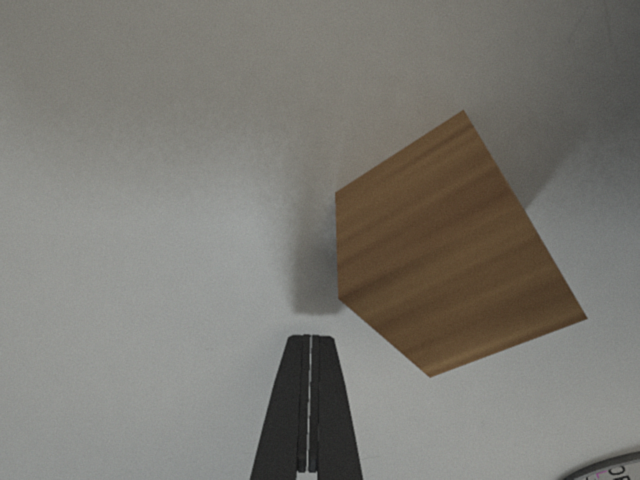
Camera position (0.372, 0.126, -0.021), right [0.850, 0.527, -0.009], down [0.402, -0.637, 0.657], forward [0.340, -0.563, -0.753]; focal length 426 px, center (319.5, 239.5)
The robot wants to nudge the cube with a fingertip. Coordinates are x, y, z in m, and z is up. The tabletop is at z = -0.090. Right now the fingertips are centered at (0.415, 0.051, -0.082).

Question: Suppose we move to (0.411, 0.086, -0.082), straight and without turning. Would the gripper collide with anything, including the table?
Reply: Yes.

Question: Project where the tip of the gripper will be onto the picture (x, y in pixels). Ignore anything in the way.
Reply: (385, 245)

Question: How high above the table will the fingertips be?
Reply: 0.008 m
